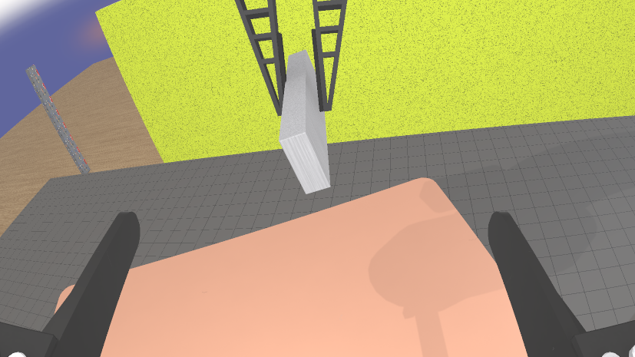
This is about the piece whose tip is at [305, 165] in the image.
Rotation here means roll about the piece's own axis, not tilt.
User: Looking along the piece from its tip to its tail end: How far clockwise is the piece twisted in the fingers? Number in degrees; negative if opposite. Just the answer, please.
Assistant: -14.8
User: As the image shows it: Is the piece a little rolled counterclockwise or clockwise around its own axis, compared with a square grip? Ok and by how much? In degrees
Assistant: Counterclockwise, 14.8 degrees
